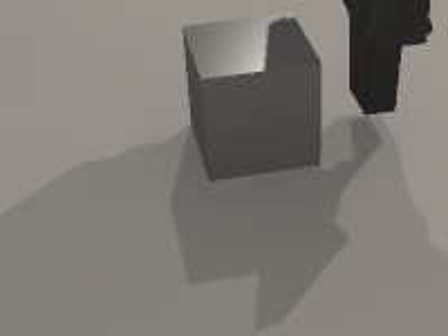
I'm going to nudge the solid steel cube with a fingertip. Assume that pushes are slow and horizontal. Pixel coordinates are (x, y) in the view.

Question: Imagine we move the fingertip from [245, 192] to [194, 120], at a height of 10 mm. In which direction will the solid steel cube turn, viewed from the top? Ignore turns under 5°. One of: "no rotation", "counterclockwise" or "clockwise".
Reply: clockwise
